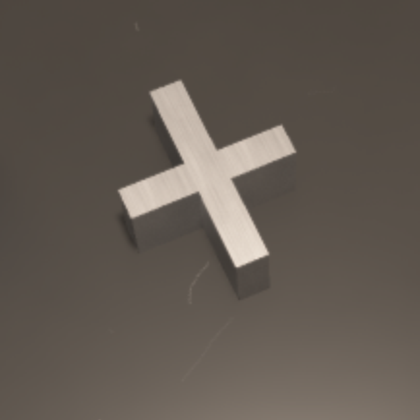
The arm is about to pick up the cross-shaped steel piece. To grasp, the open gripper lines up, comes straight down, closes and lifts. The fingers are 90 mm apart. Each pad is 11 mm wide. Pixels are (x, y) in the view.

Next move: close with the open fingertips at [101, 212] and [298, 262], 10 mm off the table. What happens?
It's held firmly, and lifts cleanly.
